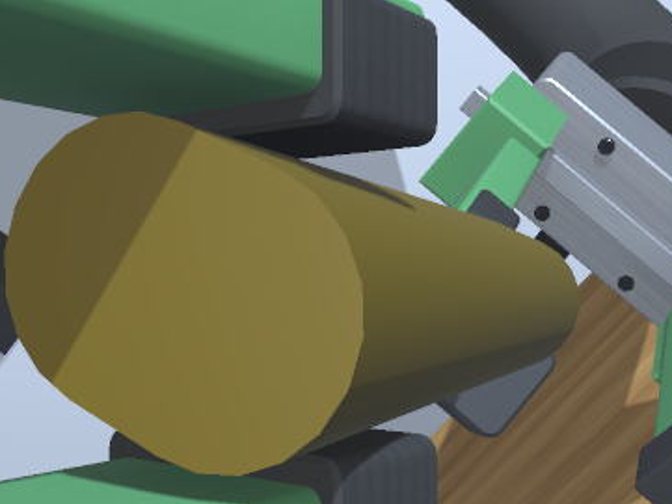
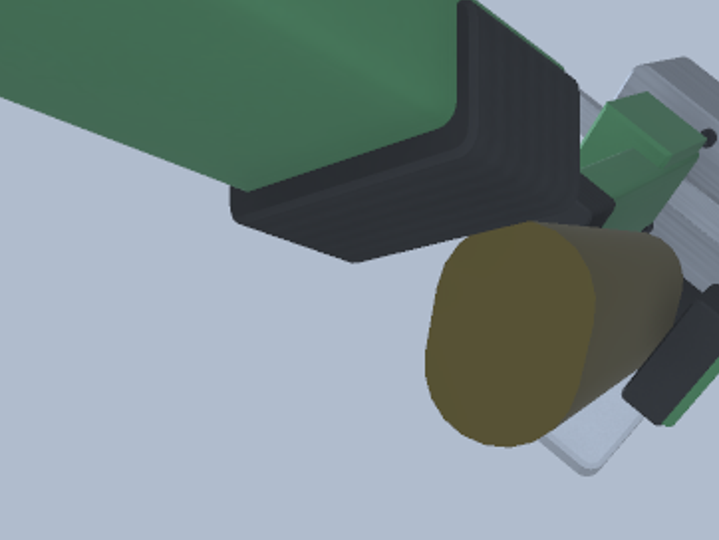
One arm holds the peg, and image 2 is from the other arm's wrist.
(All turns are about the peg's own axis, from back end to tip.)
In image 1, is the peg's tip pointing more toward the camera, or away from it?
away
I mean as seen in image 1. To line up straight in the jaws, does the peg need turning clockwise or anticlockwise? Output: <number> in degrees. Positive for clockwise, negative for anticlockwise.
-25
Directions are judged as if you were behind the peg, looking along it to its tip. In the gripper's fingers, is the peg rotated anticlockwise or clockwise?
clockwise
